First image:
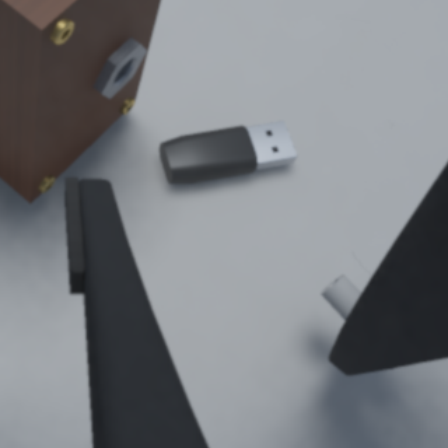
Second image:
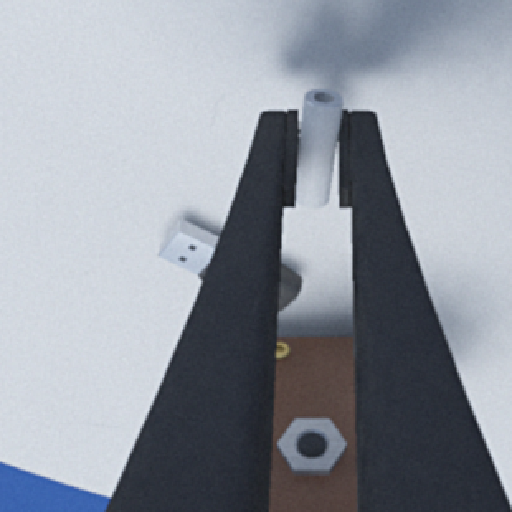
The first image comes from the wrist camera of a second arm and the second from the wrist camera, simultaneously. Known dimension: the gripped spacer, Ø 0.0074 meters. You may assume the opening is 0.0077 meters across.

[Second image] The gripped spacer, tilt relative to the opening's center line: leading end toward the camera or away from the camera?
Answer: Toward

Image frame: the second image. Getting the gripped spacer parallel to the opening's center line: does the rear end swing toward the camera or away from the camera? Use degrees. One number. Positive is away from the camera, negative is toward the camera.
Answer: -7.3

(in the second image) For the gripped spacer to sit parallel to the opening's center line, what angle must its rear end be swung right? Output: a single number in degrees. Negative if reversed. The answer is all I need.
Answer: -6.9

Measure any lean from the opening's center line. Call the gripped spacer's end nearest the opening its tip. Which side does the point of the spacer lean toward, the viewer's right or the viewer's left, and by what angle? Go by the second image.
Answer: The viewer's left, 6.9°

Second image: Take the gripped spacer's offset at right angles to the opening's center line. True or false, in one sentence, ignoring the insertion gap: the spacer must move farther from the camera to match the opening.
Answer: False, it must not move farther from the camera.

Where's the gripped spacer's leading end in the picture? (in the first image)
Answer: [332, 284]

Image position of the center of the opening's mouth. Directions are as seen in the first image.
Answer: [124, 72]

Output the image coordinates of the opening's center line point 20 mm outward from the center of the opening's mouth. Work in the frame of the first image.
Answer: [188, 121]

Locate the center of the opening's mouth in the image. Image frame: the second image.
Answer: [312, 443]

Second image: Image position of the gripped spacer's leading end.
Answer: [311, 197]

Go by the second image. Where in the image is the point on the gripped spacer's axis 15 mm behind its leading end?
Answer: [318, 134]

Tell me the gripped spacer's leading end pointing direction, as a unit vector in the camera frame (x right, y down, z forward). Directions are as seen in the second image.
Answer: [-0.11, 0.88, 0.46]

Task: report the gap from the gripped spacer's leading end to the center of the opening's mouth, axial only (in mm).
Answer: 69.2

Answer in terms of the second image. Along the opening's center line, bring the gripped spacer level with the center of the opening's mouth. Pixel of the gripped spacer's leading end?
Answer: [315, 382]

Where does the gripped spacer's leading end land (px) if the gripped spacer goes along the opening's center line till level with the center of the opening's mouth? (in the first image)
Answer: [114, 112]
